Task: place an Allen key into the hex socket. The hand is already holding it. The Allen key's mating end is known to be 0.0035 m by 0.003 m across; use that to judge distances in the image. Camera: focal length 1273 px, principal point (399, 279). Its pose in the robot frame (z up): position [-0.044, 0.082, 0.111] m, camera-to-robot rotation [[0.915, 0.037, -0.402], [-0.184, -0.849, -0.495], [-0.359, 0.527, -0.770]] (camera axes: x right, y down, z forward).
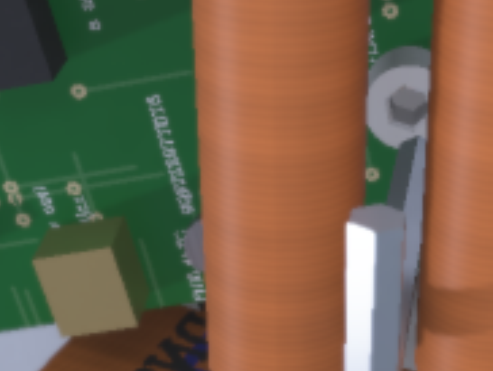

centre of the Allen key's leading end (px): (417, 153)
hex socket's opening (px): (409, 108)
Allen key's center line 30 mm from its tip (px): (378, 359)
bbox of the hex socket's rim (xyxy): [389, 89, 429, 127]
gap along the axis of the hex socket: 15 mm
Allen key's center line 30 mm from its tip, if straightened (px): (417, 358)
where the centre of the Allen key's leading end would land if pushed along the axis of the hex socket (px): (418, 84)
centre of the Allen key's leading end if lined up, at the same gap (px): (408, 179)
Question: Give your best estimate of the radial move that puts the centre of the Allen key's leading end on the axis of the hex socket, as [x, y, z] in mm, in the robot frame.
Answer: [-1.1, -2.2, 0.4]
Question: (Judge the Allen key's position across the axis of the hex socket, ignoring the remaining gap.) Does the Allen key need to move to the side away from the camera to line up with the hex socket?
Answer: Yes
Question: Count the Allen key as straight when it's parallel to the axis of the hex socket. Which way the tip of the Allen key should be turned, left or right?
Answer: It should be turned to the left.
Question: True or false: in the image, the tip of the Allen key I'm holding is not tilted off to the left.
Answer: True
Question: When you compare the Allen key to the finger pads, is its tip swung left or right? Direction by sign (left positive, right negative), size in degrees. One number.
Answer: -4.6
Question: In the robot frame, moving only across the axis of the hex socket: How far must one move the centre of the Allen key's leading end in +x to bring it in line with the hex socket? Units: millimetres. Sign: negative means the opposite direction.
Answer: -1
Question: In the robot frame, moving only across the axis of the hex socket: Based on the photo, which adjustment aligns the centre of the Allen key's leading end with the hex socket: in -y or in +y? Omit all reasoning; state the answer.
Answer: -y
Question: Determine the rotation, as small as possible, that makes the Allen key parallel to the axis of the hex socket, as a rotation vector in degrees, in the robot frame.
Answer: [0, 5, 0]
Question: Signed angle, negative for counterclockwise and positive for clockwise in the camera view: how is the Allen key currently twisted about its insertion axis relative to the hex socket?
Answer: 12.7°
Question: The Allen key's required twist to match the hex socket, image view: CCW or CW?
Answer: CCW
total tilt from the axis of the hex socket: 4.6 deg
